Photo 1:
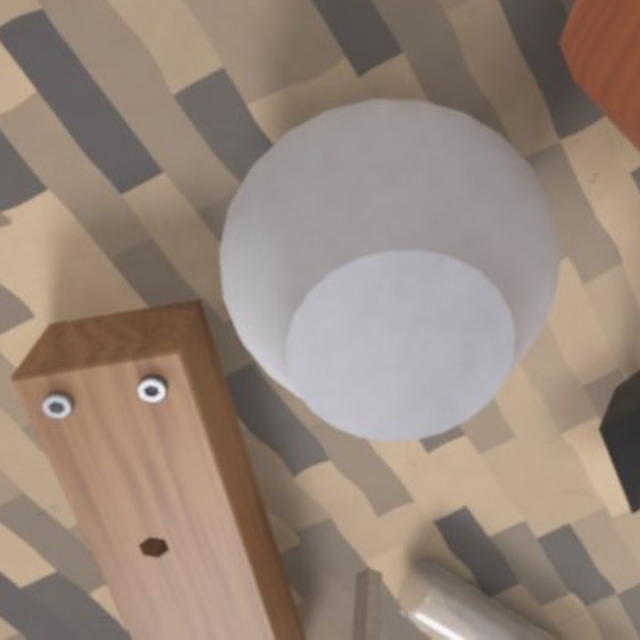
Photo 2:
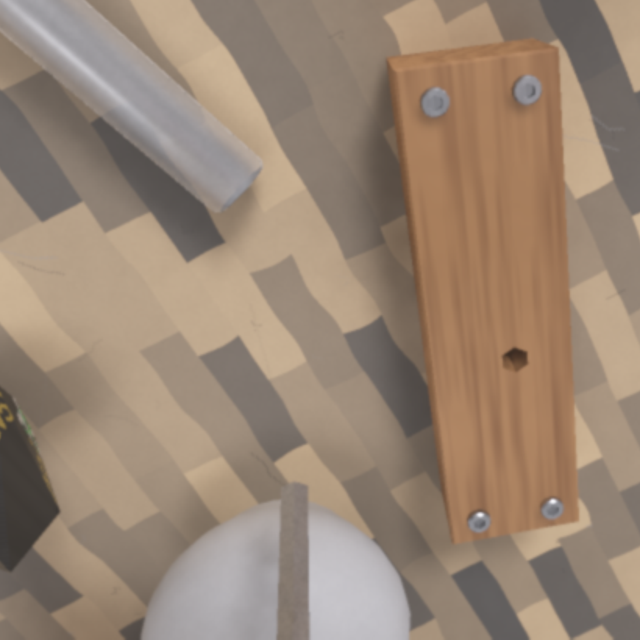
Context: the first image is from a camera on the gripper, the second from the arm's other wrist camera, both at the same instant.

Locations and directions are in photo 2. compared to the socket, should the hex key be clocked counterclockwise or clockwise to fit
counterclockwise
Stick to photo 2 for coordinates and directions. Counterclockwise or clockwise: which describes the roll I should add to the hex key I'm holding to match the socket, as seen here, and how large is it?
Counterclockwise, 9°.
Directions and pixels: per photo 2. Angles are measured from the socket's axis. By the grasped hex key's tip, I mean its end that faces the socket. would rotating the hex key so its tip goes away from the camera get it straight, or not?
yes
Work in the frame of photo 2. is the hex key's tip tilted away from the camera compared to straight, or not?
no
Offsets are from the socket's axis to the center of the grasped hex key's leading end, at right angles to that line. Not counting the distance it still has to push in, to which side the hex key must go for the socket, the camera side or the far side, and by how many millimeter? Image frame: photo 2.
To the camera side, 3.0 mm.
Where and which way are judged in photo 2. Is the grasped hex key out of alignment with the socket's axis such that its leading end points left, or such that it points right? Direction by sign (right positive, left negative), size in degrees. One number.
0
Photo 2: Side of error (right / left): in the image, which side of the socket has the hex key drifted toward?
Left
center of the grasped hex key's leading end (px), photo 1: (369, 578)
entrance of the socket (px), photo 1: (154, 547)
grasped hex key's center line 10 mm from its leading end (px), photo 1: (366, 631)
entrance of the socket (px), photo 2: (515, 359)
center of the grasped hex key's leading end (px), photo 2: (294, 490)
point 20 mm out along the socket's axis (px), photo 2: (548, 431)
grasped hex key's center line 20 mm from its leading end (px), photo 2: (293, 625)
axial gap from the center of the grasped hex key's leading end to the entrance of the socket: 1.83 cm
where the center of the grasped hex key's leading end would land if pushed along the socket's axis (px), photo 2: (300, 415)
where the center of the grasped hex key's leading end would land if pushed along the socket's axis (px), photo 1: (368, 488)
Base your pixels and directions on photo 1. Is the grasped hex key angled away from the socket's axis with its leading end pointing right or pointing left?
right
